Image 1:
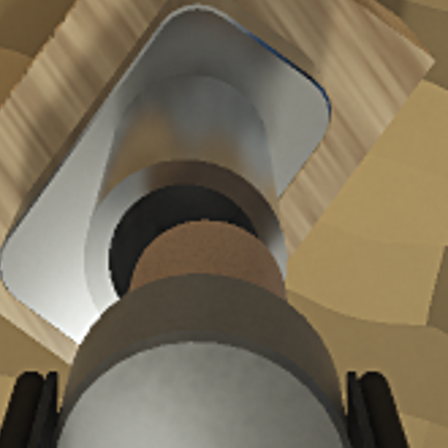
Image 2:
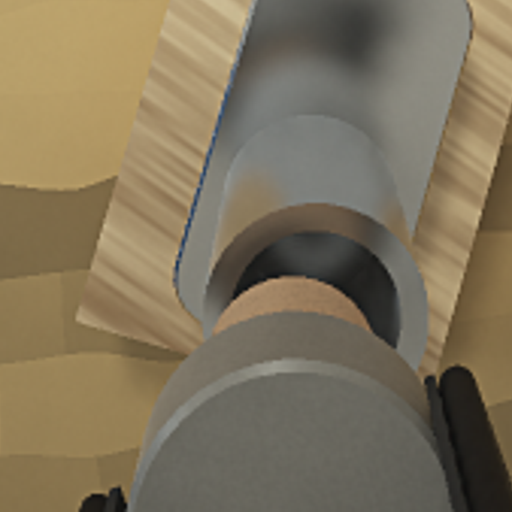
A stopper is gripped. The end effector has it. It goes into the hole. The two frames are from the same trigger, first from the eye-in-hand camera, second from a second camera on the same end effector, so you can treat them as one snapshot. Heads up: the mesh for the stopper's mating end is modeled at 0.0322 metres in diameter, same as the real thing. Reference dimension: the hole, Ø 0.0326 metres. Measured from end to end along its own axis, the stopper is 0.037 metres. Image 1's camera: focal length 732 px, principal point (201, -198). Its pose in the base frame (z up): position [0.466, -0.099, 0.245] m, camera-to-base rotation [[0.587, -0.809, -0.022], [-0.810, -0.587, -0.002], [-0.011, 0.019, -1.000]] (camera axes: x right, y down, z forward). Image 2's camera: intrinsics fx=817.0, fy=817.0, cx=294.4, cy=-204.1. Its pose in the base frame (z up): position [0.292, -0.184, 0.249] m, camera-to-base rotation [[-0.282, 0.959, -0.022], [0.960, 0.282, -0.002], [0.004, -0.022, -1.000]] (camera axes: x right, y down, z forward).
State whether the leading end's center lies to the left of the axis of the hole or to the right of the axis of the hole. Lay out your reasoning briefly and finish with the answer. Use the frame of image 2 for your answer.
Leading end at (292, 367), hole at (315, 318)
Gap along the axis ≈ 10.9 mm
Pushed straight in, it lands at (292, 328)
Its miss has a component of 24.0 px left
Scale that way ≈ 5.28 px/mm
Offset = 24.0 / 5.28 = 4.5 mm
So: left
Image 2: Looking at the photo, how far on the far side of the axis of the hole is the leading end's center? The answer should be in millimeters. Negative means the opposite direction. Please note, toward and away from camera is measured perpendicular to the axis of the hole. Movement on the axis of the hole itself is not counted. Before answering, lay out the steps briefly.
Image 2: leading end at (292, 367), hole at (315, 318)
Image 1: leading end at (208, 295), hole at (185, 260)
Let g be the gap along the axis, d the offset away from image 2's camera, and s the offset to the right in image 2
s ≈ -4.5 mm
In image 2 it looks 7.1 mm out along the axis: 0.52 g + 0.85 d + 0.02 s = 7.1
In image 1 it looks 5.5 mm out along the axis: 0.55 g - 0.81 d - 0.22 s = 5.5
Solving: g = 10.9 mm, d = 1.8 mm
So: 1.8
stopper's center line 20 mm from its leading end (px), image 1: (204, 382)
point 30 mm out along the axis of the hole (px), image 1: (179, 374)
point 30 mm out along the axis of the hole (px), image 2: (321, 439)
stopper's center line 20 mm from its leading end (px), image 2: (293, 449)
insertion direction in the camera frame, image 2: [0.00, 0.02, 1.00]
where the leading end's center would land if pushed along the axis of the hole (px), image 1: (208, 259)
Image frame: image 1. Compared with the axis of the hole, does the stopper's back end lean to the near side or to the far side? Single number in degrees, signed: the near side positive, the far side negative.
-3
